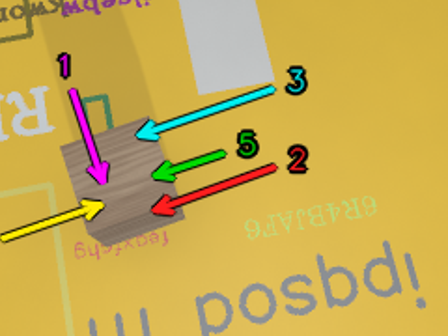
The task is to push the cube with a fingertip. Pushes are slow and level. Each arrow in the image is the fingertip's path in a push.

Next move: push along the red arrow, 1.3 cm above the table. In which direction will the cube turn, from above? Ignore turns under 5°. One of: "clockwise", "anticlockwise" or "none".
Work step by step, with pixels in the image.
The push goes from [273, 167] to [155, 210].
In the image, it goes mostly left.
The center of mass is at [126, 185].
The push's line passes below the center of mass.
Pushing left, below the center of mass, turns it clockwise.
Answer: clockwise
